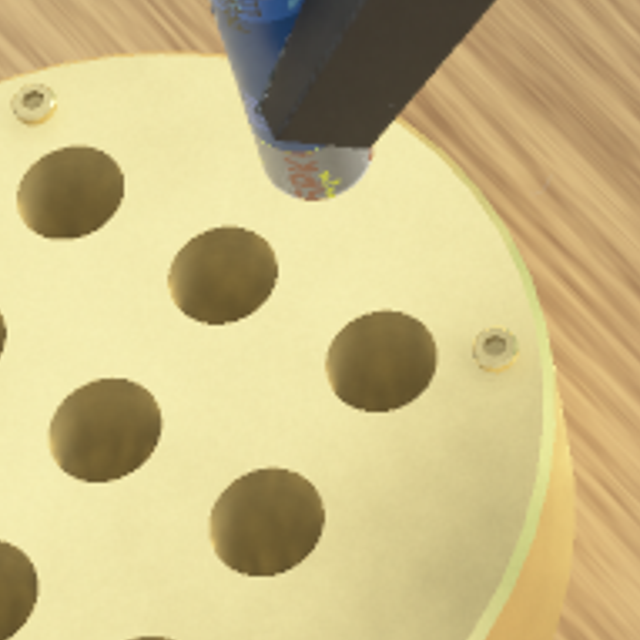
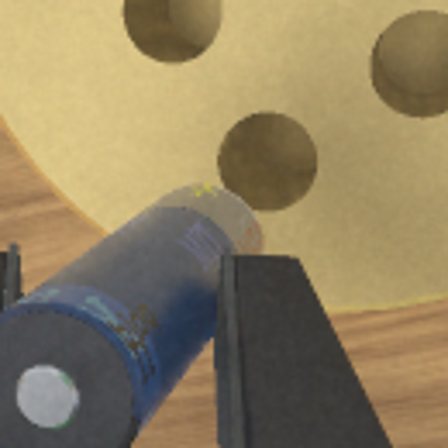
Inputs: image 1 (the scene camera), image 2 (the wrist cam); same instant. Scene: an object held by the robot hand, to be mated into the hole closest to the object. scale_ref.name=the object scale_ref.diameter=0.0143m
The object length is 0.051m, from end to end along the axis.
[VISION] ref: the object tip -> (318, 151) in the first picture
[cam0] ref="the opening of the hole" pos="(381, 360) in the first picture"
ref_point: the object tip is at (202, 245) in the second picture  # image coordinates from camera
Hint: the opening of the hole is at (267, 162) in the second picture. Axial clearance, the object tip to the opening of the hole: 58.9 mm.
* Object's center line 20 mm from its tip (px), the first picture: (296, 74)
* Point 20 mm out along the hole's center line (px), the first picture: (362, 295)
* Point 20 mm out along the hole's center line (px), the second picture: (249, 185)
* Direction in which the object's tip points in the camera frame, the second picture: [0.29, -0.29, 0.91]
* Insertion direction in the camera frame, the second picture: [0.25, -0.29, 0.92]
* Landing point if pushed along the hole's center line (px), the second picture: (268, 161)
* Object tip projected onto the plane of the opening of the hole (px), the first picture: (379, 359)

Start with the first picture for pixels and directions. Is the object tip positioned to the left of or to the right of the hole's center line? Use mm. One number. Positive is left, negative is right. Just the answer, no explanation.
0.2

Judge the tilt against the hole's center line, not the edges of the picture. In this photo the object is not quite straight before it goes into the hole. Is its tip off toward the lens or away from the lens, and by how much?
Away from the lens, 3°

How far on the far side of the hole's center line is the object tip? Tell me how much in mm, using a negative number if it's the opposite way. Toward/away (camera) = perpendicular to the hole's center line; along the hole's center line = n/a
0.3

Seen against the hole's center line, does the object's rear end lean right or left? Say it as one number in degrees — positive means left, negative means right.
0
